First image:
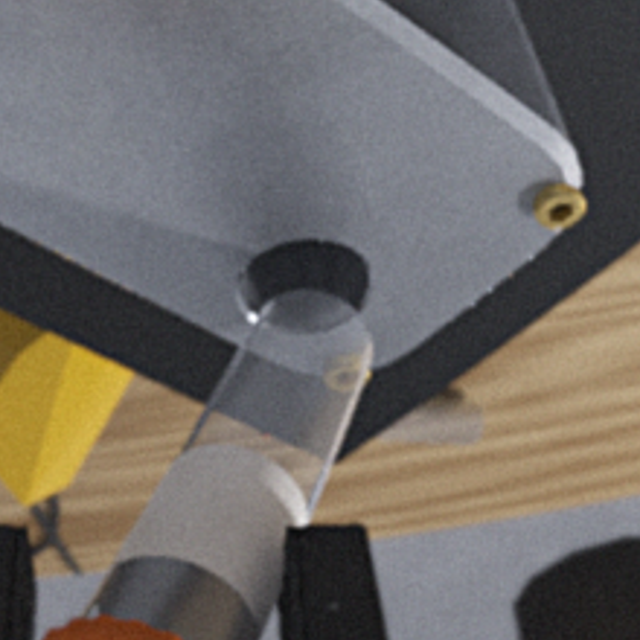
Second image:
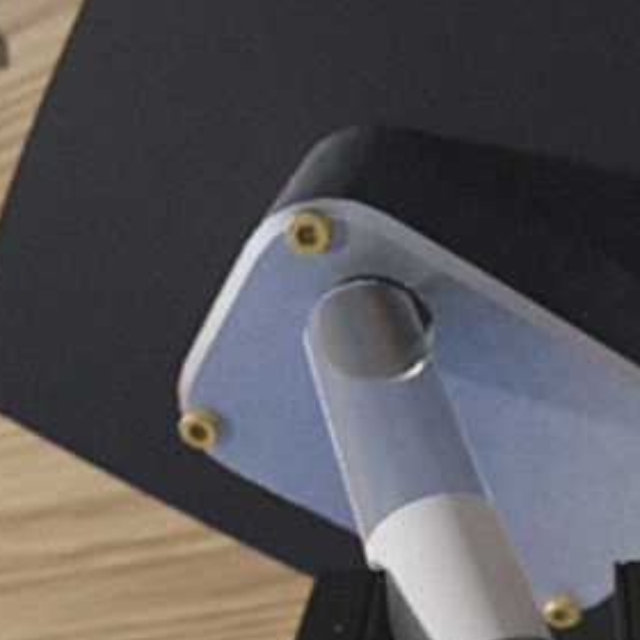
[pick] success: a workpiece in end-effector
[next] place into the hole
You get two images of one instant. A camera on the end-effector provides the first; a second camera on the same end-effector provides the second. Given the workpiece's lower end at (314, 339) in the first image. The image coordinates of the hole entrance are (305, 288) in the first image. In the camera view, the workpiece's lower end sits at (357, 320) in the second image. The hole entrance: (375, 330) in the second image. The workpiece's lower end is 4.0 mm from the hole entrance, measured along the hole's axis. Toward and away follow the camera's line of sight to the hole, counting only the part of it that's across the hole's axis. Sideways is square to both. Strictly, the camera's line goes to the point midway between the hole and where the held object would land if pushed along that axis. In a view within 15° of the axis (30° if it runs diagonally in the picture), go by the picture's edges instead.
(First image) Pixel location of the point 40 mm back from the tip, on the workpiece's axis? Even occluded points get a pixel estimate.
(195, 583)
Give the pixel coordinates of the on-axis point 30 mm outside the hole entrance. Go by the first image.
(332, 533)
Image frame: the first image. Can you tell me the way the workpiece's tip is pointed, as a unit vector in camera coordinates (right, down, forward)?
[0.34, -0.36, 0.87]
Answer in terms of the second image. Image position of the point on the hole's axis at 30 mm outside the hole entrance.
(328, 488)
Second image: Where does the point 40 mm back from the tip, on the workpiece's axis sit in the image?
(468, 629)
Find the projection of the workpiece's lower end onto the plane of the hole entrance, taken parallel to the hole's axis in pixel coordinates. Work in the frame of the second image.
(363, 304)
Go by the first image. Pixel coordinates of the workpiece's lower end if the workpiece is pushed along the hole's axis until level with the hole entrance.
(311, 311)
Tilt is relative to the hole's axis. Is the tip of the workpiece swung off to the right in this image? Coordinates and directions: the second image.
No.
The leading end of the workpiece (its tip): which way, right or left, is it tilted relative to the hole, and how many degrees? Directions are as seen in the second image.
Left, 26°
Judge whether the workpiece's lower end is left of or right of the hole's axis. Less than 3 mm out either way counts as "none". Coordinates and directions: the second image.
none
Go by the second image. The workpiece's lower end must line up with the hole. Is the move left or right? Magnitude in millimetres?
Right, 2.3 mm
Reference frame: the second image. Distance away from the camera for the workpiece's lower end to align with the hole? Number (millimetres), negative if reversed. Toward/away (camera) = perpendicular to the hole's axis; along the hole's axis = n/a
2.9
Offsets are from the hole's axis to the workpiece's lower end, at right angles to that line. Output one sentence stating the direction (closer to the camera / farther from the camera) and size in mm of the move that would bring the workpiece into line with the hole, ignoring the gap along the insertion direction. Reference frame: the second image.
Move it 2.9 mm farther from the camera.
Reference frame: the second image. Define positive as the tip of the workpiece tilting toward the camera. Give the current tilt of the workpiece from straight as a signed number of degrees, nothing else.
9
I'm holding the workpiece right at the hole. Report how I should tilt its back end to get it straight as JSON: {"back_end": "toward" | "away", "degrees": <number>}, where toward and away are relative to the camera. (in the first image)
{"back_end": "away", "degrees": 22}
